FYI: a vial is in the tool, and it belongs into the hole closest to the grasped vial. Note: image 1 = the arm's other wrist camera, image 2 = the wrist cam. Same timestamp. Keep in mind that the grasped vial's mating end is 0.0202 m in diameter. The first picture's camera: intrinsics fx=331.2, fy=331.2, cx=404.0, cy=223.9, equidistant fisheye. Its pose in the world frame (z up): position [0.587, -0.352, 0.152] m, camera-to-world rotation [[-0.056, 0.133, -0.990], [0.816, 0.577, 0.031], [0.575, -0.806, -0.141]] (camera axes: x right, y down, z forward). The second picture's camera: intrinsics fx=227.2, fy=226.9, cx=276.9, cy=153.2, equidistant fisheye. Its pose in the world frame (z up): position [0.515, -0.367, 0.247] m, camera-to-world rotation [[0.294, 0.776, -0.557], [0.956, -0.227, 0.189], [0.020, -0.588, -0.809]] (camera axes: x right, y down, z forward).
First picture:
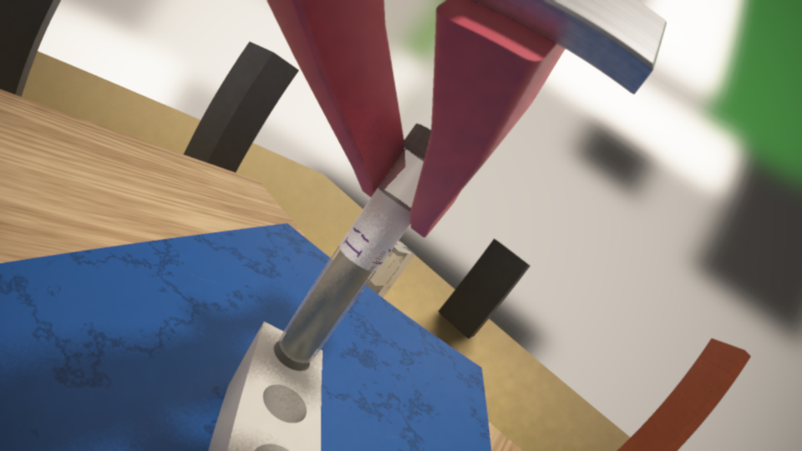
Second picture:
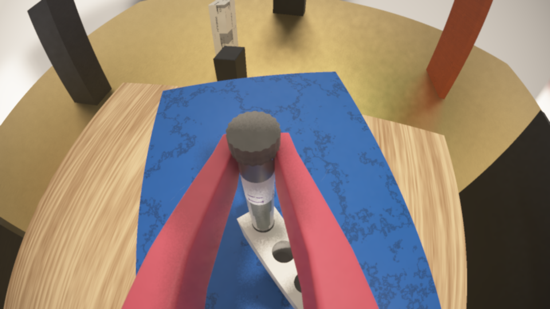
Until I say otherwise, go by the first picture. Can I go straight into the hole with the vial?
Yes. It's lined up and straight, so slide it straight in.
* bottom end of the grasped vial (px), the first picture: (295, 349)
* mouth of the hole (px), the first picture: (292, 355)
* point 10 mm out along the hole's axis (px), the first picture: (300, 342)
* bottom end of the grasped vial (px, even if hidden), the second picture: (262, 220)
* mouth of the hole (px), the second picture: (263, 222)
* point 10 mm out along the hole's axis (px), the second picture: (262, 218)
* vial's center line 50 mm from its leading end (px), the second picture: (260, 198)
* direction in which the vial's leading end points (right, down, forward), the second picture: [-0.02, 0.59, 0.81]
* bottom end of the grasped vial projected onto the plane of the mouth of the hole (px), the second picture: (263, 222)
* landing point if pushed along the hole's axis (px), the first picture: (291, 355)
